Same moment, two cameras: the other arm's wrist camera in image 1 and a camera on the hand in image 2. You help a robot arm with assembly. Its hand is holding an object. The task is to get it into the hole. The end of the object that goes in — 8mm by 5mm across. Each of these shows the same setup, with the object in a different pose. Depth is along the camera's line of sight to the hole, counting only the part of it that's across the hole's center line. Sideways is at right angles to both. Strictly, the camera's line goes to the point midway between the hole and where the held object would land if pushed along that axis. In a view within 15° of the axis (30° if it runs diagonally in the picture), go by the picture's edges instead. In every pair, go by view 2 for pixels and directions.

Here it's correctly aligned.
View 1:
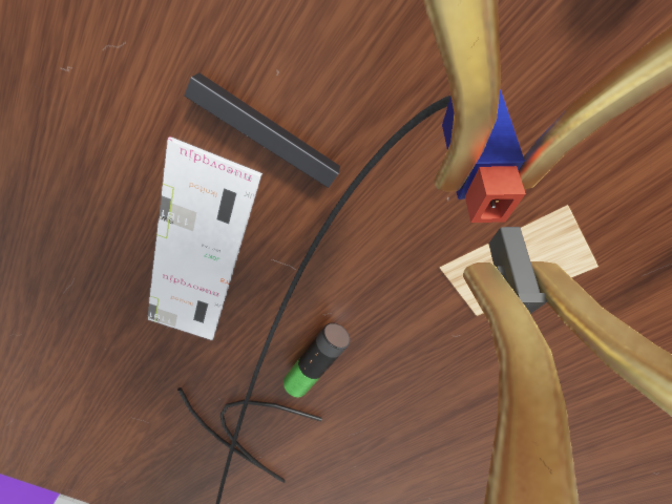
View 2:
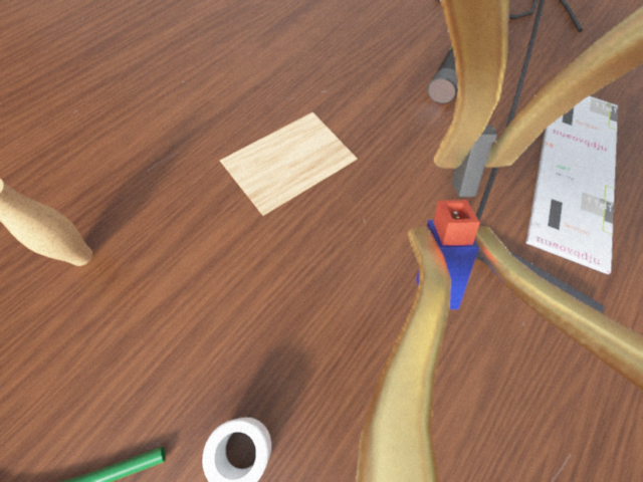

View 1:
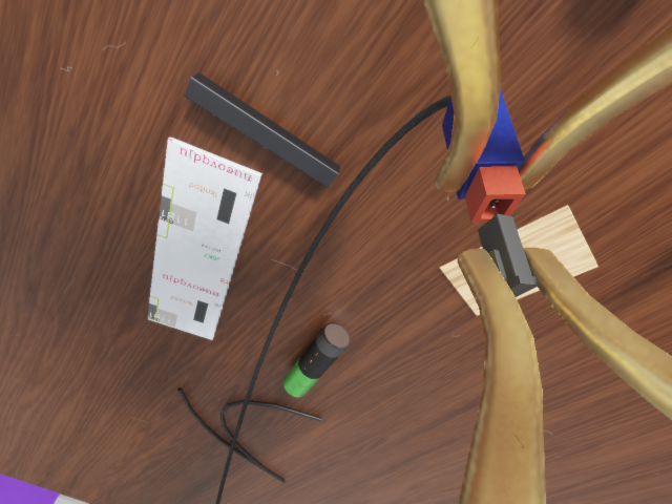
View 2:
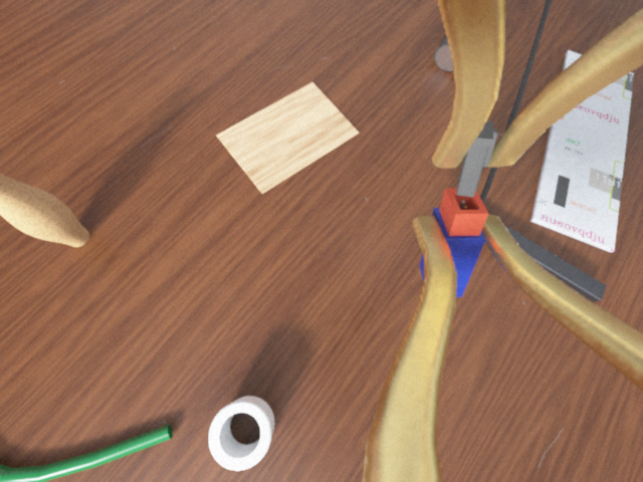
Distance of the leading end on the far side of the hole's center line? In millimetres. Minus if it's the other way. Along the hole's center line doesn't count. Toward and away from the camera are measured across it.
2.4

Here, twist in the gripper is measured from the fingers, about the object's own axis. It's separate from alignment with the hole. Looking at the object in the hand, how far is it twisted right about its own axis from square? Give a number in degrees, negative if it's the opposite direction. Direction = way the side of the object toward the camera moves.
-18

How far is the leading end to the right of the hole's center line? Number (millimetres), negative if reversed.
-1.1

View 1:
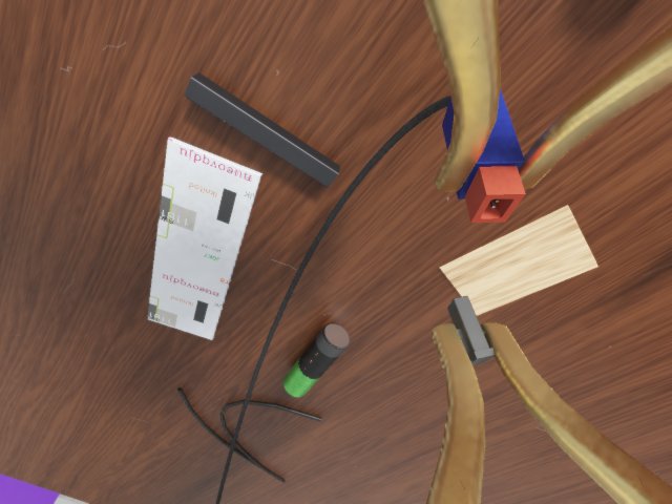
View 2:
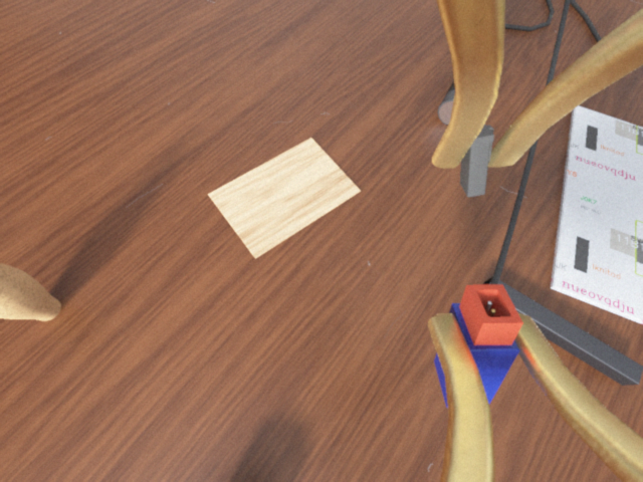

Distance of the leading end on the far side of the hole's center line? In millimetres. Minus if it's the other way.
30.8

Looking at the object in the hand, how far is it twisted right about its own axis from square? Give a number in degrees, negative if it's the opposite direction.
0

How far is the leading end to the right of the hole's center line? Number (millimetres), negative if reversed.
-13.9

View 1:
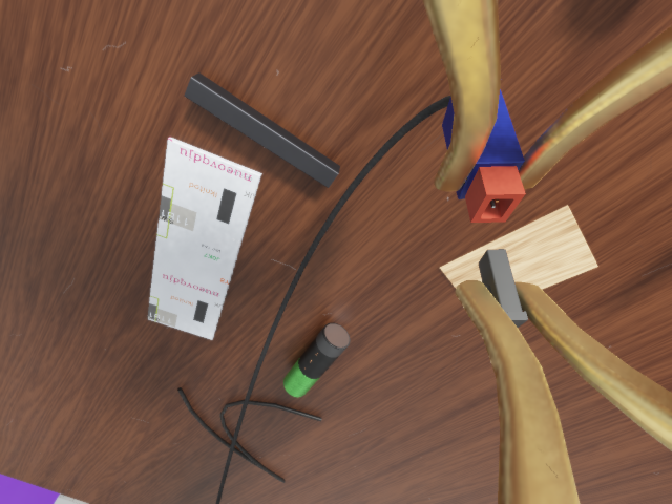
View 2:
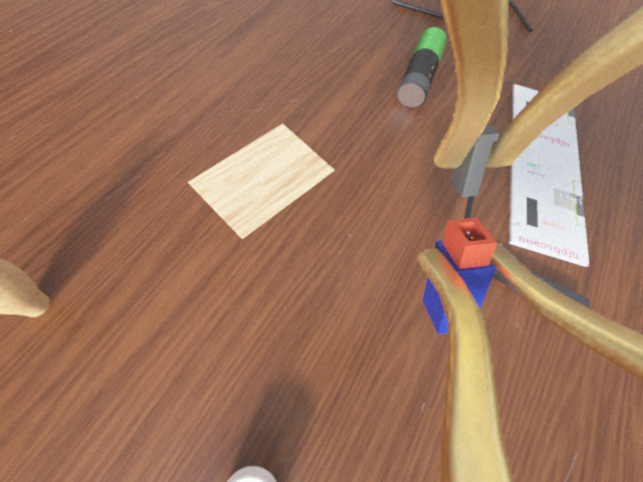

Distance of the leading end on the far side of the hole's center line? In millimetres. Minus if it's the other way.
7.7

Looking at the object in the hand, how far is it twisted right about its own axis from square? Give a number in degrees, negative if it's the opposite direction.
10

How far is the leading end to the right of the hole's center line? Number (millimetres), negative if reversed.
-5.2

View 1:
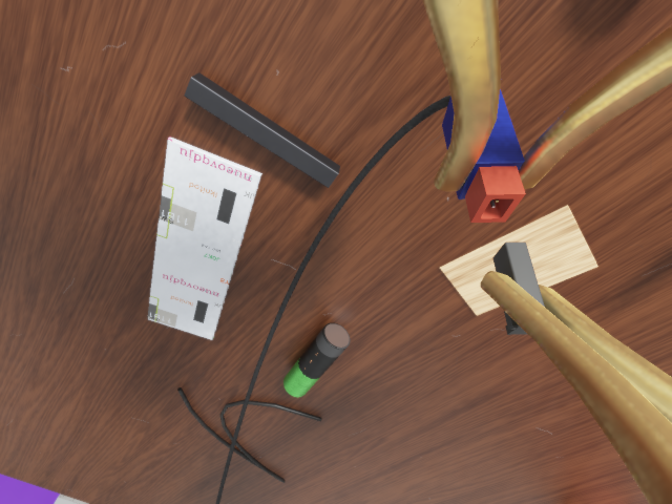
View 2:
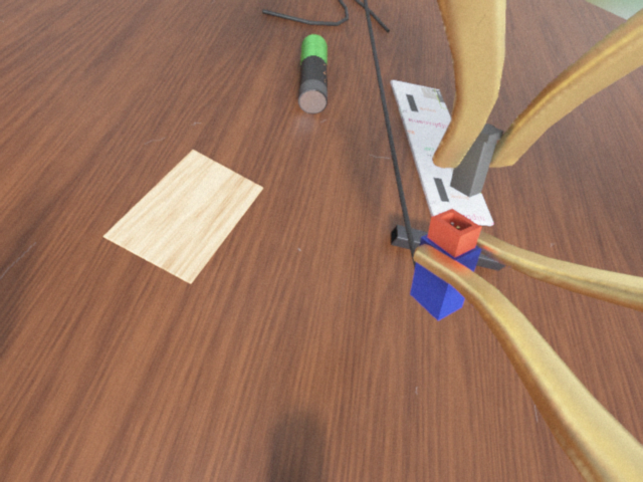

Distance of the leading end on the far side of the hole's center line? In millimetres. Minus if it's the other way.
-0.2

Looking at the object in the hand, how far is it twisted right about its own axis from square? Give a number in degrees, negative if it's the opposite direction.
30

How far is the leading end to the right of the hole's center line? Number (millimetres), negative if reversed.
0.1
